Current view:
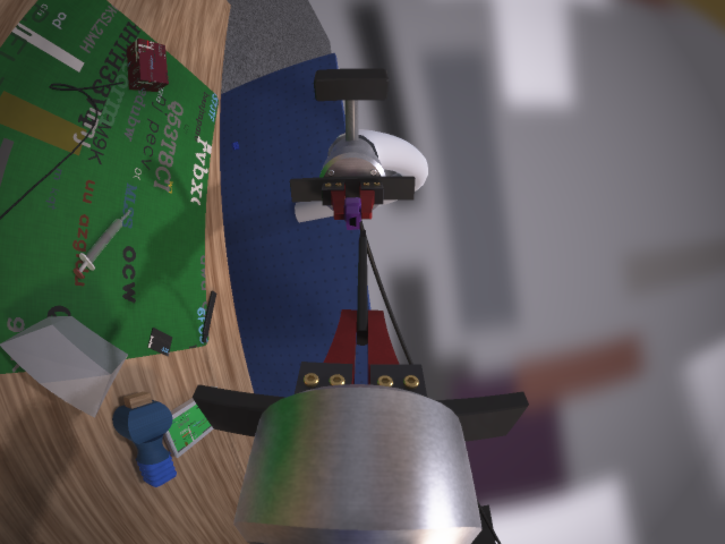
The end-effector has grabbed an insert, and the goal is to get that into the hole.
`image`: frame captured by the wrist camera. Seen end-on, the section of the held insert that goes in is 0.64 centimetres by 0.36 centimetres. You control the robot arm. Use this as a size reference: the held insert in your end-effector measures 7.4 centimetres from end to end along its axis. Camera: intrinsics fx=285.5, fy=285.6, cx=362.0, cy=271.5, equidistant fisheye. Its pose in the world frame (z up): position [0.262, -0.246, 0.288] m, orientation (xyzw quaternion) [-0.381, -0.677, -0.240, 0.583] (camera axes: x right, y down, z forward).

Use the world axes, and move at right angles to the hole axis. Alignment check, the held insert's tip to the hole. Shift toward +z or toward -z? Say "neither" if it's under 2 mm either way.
-z

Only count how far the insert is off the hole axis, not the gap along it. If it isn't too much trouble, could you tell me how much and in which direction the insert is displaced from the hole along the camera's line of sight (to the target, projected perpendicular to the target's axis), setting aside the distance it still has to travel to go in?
3 mm away from the camera

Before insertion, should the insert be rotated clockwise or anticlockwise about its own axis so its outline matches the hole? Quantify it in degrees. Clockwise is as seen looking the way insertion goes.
Unclear from this view: probably between 16 deg clockwise and 14 deg anticlockwise. A closer look or another angle would help.

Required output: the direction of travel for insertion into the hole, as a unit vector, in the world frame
[-0.96, 0.26, -0.13]

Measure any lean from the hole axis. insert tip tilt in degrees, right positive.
2

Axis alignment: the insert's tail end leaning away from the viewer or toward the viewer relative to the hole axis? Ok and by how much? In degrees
Away, 5 deg

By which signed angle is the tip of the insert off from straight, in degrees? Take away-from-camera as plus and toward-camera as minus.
-5°

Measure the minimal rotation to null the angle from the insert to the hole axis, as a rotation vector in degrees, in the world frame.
[0, -3, -4]

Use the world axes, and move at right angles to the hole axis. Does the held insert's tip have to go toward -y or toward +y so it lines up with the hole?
-y

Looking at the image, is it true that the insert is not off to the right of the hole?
No

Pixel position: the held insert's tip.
x=362, y=234

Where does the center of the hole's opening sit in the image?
x=352, y=221

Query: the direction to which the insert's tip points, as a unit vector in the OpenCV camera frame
[0.00, -0.66, 0.75]

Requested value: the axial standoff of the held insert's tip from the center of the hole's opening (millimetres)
11 mm

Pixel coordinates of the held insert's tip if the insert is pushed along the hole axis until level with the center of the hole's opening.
x=362, y=225

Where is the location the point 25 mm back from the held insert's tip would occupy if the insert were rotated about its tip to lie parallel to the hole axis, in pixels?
x=364, y=257
